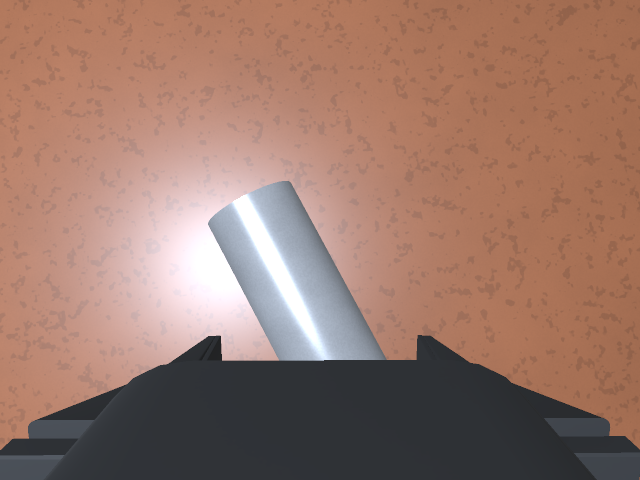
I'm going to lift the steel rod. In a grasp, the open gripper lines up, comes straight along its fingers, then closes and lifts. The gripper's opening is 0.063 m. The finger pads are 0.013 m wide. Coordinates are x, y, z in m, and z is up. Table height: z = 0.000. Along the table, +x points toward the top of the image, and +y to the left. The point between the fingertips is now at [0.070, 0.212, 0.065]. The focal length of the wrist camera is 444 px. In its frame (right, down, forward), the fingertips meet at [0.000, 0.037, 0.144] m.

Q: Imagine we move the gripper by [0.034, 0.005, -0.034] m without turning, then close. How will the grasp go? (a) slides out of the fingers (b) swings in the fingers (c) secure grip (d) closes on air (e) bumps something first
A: e

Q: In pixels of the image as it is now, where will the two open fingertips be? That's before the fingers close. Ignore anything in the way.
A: [228, 252] and [383, 252]
